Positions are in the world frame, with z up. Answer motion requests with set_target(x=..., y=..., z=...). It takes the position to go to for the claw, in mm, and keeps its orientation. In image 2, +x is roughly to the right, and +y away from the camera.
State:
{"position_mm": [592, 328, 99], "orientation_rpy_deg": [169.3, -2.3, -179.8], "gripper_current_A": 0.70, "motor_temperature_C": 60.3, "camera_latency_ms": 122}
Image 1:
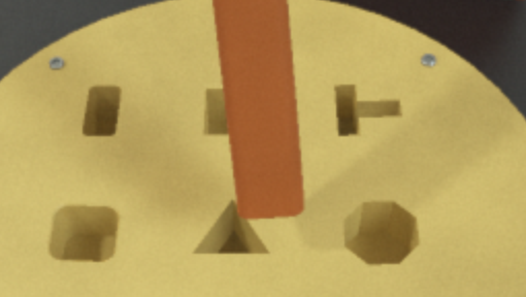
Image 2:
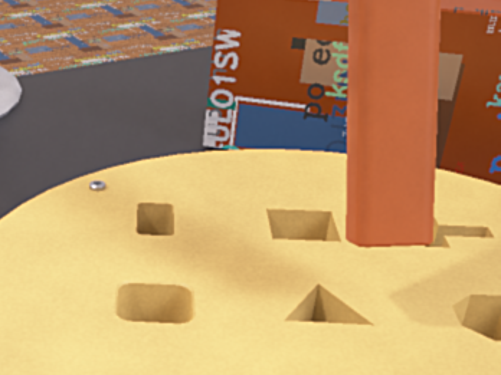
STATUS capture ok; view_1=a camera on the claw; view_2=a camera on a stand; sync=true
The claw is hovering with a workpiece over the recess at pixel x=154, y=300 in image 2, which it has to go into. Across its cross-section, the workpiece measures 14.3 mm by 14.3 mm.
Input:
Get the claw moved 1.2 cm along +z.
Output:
set_target(x=592, y=328, z=111)

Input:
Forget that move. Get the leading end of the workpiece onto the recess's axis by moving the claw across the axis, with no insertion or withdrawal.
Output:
set_target(x=548, y=329, z=99)
